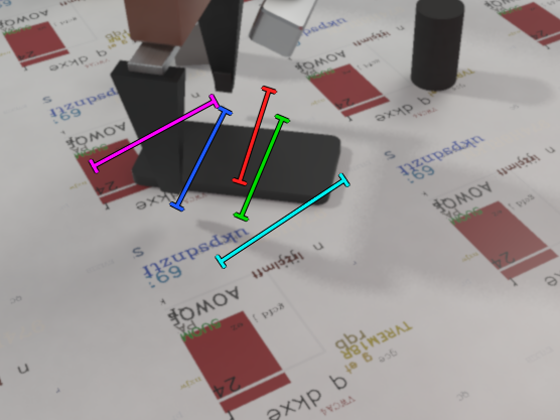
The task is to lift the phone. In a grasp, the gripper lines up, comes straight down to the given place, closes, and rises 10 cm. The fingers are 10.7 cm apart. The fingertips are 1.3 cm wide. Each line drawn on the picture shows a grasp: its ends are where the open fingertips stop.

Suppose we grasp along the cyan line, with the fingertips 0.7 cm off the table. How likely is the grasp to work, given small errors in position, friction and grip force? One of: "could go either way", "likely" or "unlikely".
unlikely
